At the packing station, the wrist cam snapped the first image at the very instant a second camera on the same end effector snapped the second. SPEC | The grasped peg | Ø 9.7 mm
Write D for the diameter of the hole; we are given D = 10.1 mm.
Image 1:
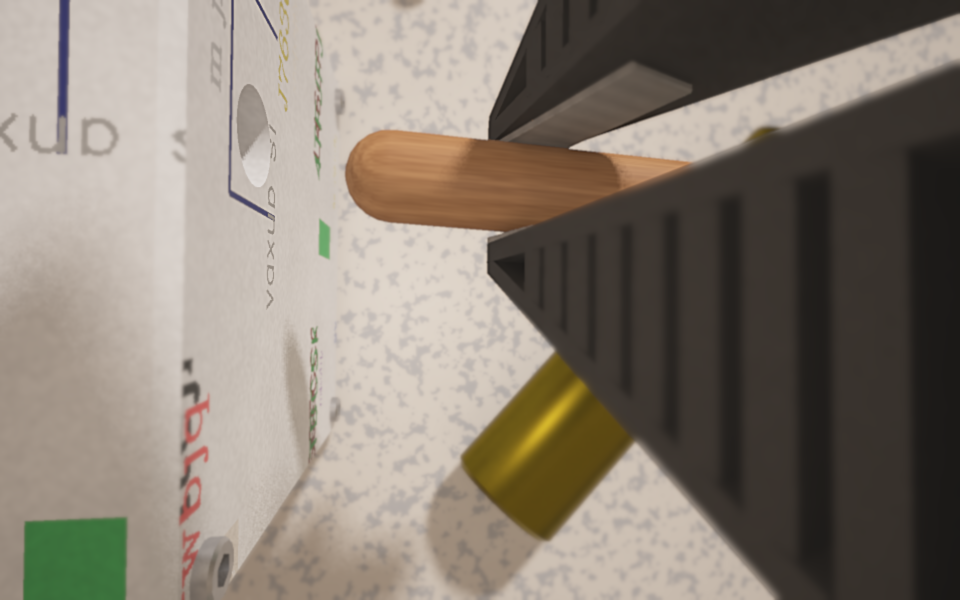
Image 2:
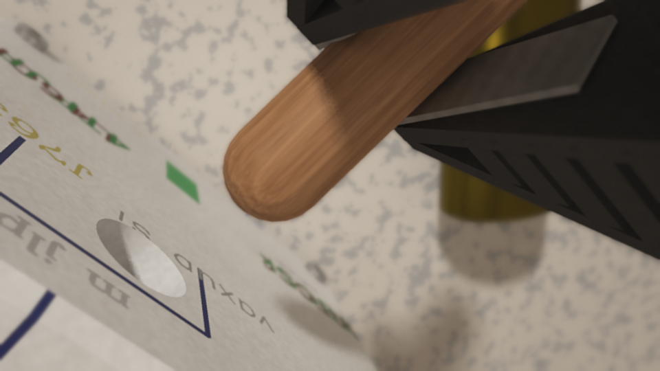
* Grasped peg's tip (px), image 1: [346, 172]
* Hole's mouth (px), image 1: [255, 137]
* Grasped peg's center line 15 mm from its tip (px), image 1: [486, 186]
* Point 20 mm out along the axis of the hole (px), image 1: [448, 148]
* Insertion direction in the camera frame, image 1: [-0.99, -0.01, -0.13]
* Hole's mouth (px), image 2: [143, 257]
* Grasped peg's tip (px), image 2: [238, 205]
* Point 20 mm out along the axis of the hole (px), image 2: [295, 96]
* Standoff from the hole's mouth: 9.2 mm
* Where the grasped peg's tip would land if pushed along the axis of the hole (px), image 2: [171, 277]
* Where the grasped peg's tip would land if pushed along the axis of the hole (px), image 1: [254, 168]

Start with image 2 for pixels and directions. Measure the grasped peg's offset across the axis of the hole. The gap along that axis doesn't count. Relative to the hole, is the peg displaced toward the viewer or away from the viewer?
Away from the viewer

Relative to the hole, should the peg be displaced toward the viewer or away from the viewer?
Toward the viewer

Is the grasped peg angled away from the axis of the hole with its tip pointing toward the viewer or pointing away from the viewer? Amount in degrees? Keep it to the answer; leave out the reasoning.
1° toward

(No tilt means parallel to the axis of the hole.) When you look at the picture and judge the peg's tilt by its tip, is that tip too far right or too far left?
The tip is too far left.

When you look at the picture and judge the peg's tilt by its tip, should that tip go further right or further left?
The tip should go further right.

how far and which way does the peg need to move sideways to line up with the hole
3.1 mm left

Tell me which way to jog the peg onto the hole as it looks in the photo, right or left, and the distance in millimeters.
Left, 3.1 millimeters
